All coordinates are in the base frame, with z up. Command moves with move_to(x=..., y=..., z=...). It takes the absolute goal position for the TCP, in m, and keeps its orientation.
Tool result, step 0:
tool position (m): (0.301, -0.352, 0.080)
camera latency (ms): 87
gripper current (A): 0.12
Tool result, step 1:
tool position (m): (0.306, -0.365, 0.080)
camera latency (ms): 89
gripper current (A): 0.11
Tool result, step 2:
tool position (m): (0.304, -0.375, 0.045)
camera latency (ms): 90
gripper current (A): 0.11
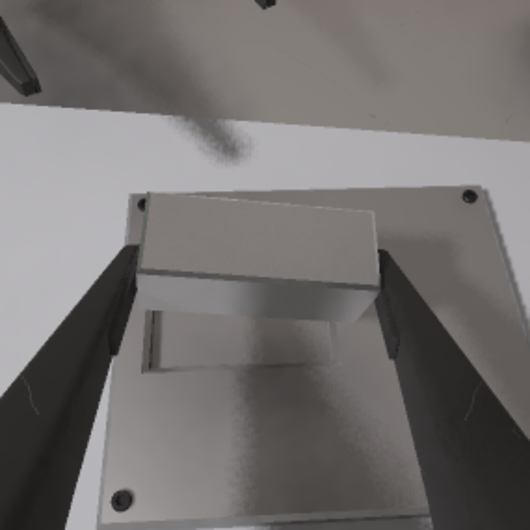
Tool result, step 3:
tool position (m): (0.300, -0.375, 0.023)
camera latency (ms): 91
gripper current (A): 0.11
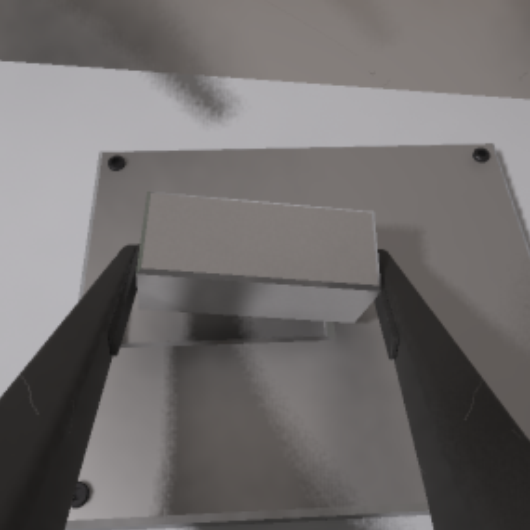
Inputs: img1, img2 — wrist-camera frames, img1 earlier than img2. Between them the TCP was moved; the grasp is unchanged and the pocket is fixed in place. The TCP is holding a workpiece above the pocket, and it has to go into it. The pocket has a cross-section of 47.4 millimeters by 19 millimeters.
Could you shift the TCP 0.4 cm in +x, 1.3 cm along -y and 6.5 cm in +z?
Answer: move_to(x=0.304, y=-0.388, z=0.088)

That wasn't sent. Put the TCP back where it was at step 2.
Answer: move_to(x=0.304, y=-0.375, z=0.045)
